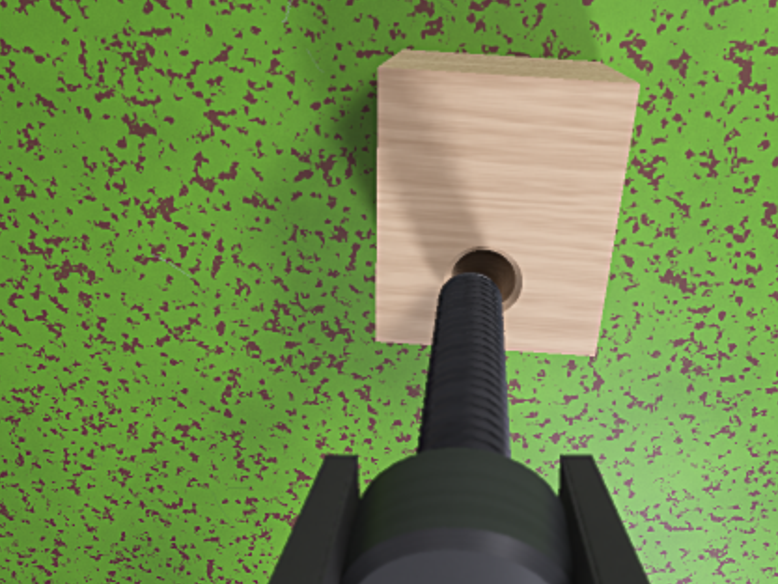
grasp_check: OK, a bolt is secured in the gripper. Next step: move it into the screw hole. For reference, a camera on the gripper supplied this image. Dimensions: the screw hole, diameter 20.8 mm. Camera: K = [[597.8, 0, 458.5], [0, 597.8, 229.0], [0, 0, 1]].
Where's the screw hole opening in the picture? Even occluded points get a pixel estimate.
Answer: x=483, y=282

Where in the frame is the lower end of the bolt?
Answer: x=469, y=299

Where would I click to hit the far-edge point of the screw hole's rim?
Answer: x=482, y=311

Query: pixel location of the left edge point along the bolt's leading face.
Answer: x=440, y=299

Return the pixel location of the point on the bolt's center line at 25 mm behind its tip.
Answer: x=467, y=346

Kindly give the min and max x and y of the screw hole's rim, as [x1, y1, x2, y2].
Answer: [450, 252, 516, 311]

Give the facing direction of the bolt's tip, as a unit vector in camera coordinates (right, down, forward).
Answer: [0.04, -0.40, 0.92]

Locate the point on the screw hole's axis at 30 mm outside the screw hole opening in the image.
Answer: x=484, y=332

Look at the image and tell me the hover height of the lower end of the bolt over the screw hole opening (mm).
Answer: 7.3 mm

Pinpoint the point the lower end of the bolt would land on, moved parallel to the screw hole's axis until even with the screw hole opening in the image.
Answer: x=470, y=288

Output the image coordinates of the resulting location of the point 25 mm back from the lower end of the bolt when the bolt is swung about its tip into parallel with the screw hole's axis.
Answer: x=468, y=343

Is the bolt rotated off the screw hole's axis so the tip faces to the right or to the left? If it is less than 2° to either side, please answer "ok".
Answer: ok

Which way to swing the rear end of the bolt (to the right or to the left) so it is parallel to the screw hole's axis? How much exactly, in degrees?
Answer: right, 0.4°

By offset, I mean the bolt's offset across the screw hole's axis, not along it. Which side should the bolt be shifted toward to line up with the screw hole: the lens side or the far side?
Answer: the lens side

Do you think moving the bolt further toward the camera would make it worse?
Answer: No

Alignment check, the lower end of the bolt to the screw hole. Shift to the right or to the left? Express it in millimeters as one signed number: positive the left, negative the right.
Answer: -4.1

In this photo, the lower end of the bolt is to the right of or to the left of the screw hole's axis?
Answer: left

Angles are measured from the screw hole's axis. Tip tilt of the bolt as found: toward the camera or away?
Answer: As found, the tip is tilted 2.1° toward the camera.

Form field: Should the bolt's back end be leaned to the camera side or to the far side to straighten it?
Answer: The back end should be leaned 2.1° to the camera side.

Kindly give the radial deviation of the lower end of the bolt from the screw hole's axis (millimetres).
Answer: 4.7 mm
